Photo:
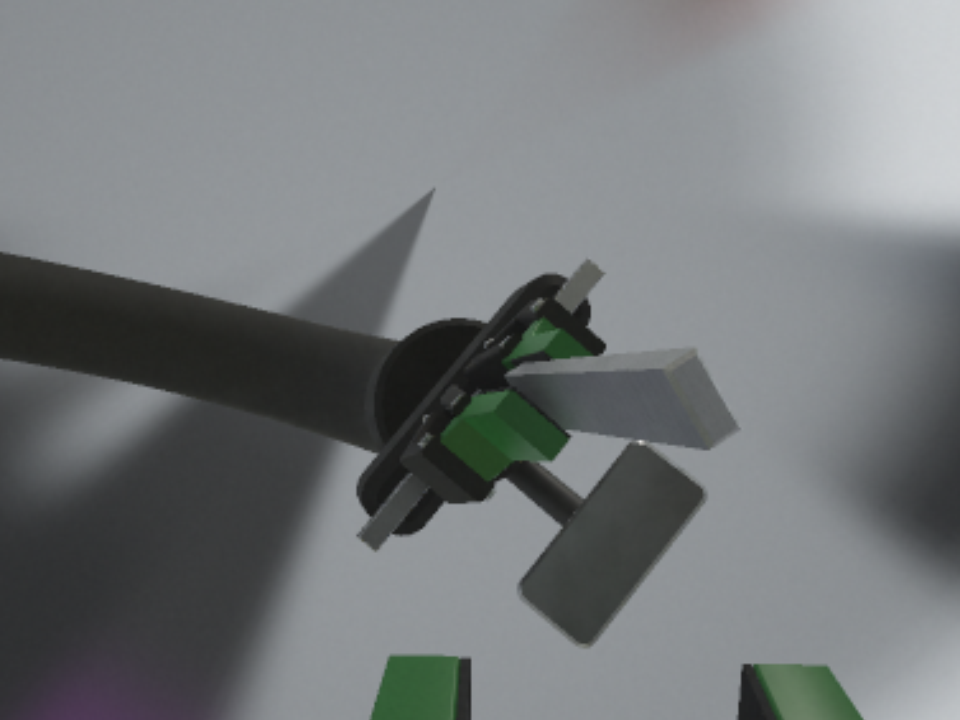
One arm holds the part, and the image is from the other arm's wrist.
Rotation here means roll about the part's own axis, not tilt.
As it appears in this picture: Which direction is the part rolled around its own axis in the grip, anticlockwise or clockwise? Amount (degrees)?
Clockwise, 18 degrees
